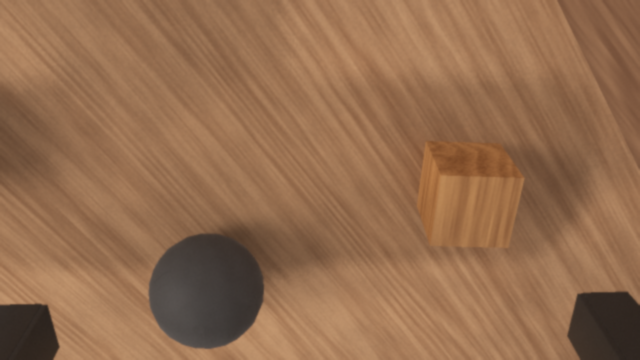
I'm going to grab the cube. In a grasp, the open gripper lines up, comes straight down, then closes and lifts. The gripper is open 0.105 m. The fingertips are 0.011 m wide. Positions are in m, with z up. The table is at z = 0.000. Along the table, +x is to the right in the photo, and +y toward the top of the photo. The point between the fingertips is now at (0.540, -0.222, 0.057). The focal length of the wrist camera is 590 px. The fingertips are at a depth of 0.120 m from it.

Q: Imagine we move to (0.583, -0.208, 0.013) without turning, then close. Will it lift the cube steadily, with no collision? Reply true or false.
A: true

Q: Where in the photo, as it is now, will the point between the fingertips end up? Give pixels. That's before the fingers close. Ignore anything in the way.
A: (477, 160)

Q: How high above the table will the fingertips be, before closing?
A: 0.013 m
